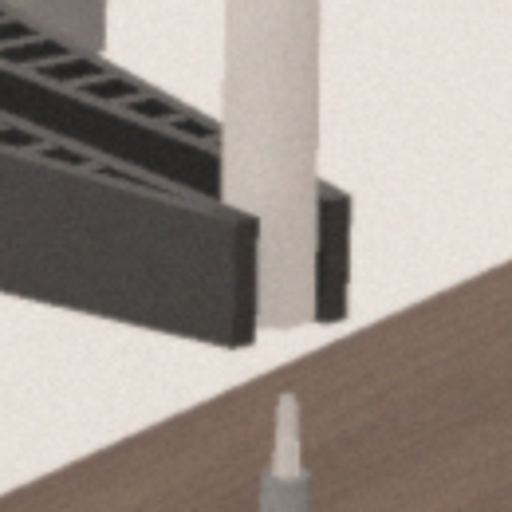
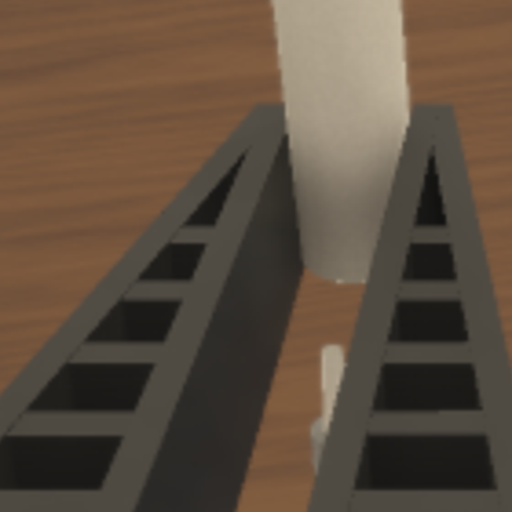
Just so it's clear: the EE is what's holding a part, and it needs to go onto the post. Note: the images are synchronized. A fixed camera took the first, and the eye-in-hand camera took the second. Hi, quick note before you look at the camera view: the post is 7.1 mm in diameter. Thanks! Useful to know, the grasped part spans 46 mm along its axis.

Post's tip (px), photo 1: [287, 396]
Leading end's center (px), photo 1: [267, 315]
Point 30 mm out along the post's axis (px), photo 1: [291, 171]
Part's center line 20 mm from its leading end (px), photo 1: [270, 162]
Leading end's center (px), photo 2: [361, 253]
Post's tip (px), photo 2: [331, 350]
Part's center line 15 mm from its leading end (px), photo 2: [348, 125]
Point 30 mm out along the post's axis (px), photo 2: [304, 99]
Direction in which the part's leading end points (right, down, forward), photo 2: [0.00, 0.86, 0.51]
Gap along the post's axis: 11.9 mm
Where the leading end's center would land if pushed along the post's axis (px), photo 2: [369, 348]
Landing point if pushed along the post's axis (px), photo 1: [266, 404]
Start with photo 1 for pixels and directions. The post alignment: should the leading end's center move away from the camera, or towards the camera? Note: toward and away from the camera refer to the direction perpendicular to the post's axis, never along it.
Away
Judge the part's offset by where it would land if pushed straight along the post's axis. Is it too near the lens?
Yes
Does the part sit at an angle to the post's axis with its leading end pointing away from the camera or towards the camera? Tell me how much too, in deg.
0.0°
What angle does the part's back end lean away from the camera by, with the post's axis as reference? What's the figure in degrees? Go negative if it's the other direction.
0.0
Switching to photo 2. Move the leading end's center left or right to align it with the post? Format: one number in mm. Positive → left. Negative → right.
4.0
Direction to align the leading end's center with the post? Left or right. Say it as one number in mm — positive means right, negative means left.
-4.0
